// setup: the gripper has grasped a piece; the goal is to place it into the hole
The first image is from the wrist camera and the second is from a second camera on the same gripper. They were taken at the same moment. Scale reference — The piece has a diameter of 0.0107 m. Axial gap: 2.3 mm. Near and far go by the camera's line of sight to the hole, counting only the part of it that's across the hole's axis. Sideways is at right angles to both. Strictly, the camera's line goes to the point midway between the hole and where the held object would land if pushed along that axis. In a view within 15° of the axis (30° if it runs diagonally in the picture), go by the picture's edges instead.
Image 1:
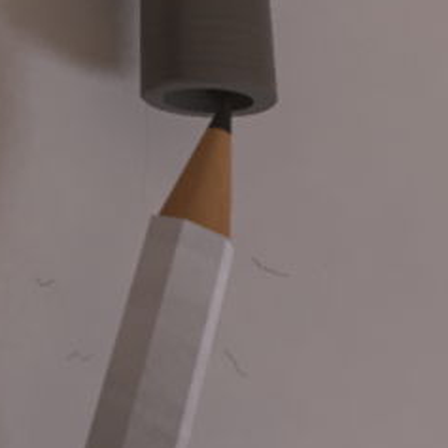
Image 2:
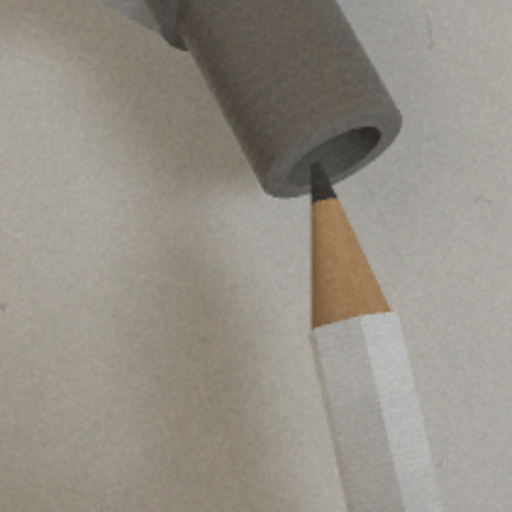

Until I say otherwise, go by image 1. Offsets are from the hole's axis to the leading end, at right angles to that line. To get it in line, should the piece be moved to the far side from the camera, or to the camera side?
To the far side from the camera, 7.5 mm.
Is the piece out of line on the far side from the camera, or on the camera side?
On the camera side, 7.5 mm.
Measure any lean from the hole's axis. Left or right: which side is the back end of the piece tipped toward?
Left
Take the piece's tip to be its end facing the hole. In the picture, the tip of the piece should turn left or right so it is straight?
left
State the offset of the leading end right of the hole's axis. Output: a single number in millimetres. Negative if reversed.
2.5
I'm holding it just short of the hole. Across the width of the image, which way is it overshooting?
To the right.
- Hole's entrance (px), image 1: (207, 100)
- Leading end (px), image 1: (226, 102)
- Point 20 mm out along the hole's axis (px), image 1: (213, 245)
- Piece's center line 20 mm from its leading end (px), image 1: (189, 244)
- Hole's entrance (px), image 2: (335, 157)
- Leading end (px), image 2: (315, 163)
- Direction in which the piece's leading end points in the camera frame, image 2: [-0.23, -0.97, 0.13]
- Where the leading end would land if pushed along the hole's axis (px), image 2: (306, 146)
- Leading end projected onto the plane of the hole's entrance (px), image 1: (226, 85)
